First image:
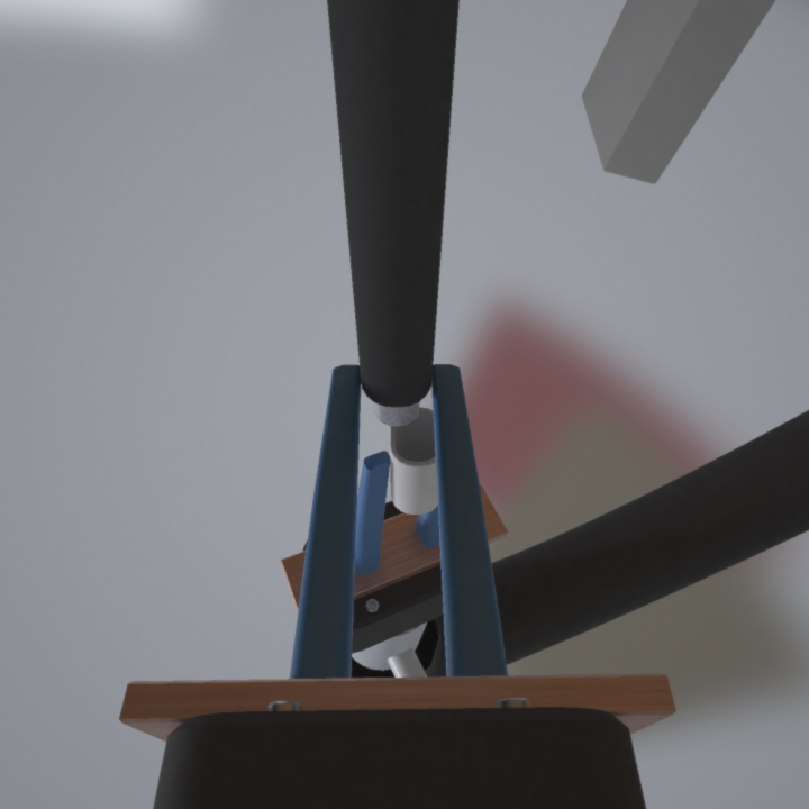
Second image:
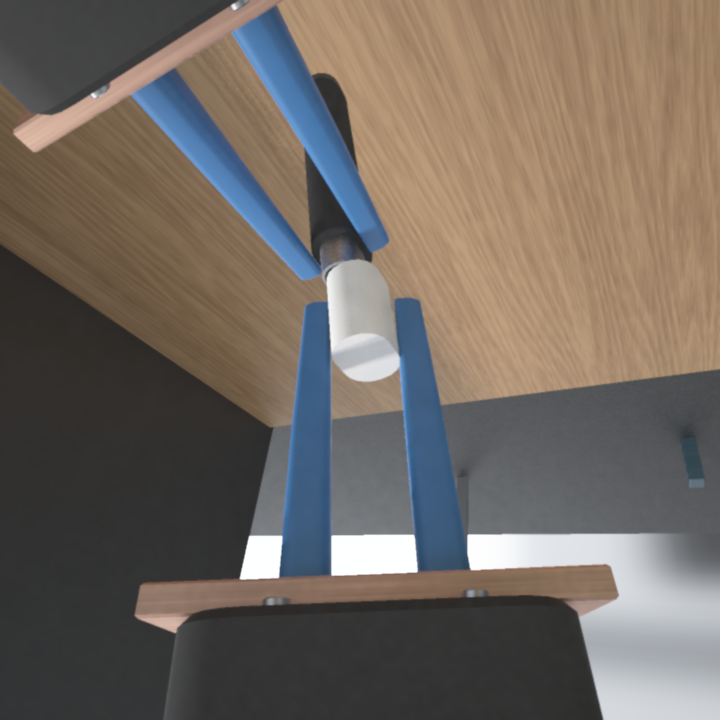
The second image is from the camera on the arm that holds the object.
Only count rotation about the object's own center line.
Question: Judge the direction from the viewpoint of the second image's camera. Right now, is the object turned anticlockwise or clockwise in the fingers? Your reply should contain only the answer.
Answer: anticlockwise
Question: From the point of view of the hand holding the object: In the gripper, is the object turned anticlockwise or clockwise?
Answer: anticlockwise
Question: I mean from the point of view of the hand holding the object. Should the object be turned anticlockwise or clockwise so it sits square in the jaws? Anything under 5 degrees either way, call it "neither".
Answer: clockwise
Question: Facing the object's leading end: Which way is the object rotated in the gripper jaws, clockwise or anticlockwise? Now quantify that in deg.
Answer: 24 degrees clockwise
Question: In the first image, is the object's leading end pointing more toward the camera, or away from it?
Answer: toward
